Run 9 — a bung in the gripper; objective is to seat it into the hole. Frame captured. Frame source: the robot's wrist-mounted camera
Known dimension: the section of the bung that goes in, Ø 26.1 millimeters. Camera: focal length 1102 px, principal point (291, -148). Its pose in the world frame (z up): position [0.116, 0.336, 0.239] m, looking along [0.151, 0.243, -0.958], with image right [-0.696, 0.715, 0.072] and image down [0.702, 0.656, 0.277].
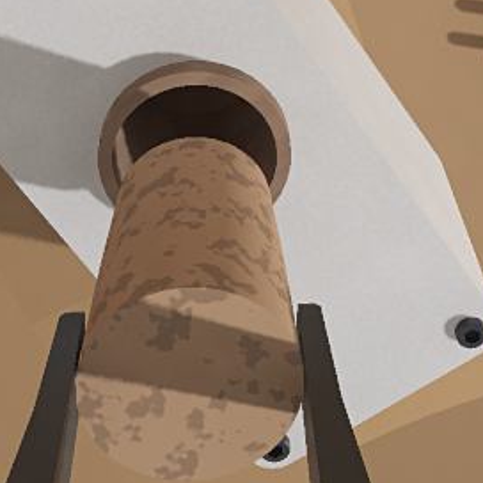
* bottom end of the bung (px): (194, 206)
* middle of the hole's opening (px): (195, 159)
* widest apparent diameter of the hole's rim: 165 px
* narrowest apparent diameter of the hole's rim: 144 px
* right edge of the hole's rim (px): (277, 159)
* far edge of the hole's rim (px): (193, 230)
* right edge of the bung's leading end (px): (270, 206)
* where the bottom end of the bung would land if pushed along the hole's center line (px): (195, 169)
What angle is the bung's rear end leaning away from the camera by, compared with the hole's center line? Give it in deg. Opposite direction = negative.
-1
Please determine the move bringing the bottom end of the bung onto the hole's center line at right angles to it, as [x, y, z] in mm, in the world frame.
[-1.4, -1.4, 0.0]
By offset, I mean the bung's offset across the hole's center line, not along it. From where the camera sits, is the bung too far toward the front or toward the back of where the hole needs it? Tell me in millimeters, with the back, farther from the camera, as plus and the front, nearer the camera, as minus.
+2.0 mm
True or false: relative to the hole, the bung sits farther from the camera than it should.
True
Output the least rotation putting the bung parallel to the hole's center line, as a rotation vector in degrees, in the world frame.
[-1, 1, 0]
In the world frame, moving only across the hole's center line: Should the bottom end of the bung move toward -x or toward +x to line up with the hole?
-x
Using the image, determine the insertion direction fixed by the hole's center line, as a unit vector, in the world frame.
[0.00, 0.00, -1.00]
